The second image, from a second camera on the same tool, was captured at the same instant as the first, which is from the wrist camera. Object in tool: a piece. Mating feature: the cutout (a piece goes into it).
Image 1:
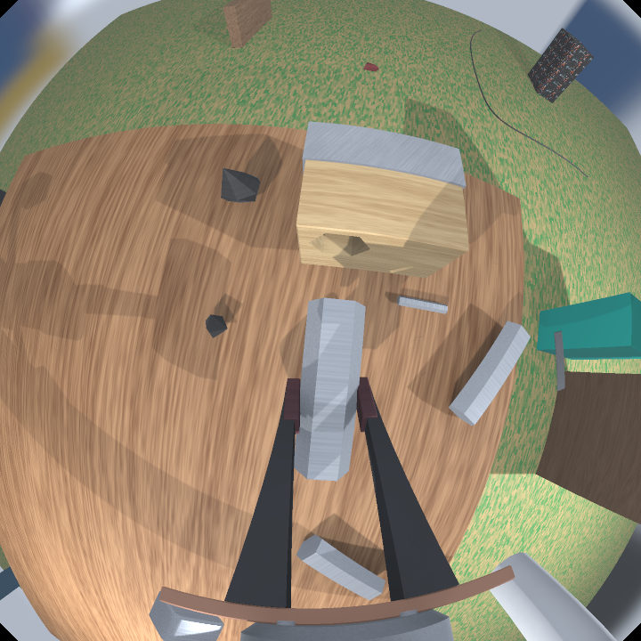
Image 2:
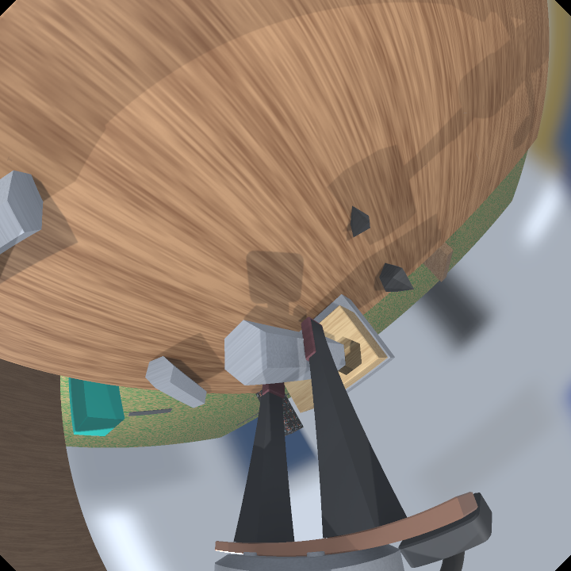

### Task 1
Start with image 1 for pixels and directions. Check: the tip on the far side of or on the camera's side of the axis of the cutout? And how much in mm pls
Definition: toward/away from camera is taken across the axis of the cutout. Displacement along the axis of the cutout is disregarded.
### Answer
Camera's side, 0.5 mm
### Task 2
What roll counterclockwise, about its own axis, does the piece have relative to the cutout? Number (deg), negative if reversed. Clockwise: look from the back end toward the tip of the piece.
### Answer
0.0
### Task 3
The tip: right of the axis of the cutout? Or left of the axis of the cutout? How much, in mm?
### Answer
Right, 1.3 mm
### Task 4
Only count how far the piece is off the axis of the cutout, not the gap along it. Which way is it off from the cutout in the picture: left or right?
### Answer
Right
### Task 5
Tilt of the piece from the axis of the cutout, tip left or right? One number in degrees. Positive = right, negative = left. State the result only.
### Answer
0.0
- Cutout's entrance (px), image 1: (339, 245)
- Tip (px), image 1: (337, 303)
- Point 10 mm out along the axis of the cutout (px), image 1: (338, 261)
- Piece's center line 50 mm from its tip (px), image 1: (328, 395)
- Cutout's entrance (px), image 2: (344, 355)
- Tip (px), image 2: (328, 356)
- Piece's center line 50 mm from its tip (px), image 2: (294, 355)
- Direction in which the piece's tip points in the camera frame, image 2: [0.57, 0.26, 0.78]
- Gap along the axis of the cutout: 34.0 mm
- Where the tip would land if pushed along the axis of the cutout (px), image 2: (343, 357)
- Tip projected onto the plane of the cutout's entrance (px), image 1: (341, 245)
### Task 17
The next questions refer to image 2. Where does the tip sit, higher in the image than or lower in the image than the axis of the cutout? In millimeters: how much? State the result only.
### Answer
Lower, 1.2 mm
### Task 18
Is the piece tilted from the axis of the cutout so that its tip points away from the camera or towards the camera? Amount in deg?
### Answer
0.0 degrees
